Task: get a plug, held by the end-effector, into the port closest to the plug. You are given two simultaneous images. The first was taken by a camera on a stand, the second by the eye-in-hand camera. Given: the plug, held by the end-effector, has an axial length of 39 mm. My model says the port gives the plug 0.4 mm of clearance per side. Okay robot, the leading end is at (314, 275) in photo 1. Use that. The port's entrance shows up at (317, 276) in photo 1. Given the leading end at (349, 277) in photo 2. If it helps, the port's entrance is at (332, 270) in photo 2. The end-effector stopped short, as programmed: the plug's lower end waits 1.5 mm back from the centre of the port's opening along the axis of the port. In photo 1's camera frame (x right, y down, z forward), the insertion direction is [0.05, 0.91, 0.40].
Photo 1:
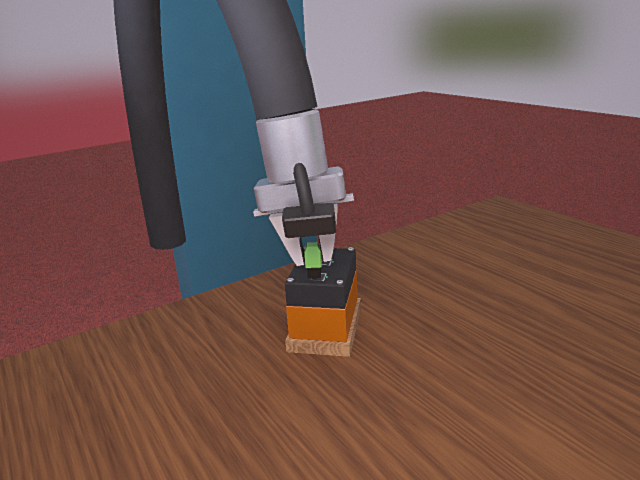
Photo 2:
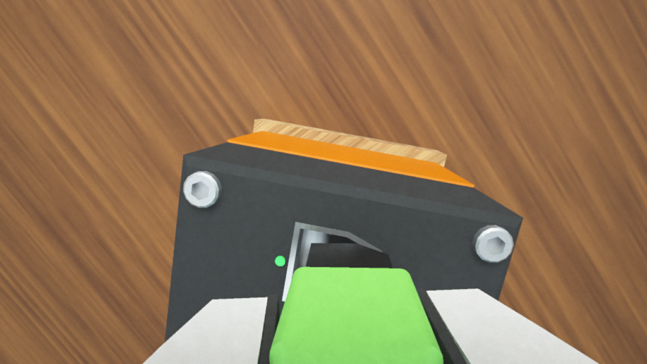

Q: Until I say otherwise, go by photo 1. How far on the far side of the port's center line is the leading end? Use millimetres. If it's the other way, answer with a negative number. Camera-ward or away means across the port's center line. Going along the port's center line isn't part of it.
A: 1

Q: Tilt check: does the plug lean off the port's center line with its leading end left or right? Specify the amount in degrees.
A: 0°

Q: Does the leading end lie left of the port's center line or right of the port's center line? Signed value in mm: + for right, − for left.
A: -3

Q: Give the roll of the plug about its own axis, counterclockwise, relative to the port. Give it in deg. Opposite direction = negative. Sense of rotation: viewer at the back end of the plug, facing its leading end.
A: 10
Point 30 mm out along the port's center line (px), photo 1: (316, 253)
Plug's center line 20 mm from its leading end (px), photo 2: (351, 340)
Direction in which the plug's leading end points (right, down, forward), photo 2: [0.05, -0.20, 0.98]
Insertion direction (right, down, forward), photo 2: [0.06, -0.19, 0.98]
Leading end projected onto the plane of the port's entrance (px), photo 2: (349, 274)
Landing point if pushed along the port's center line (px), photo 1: (314, 276)

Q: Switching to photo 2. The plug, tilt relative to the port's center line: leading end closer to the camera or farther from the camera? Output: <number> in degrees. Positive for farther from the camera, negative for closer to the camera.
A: 0

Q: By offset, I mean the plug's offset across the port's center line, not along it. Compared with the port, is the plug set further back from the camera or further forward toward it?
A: Further back

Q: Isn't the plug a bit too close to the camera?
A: No
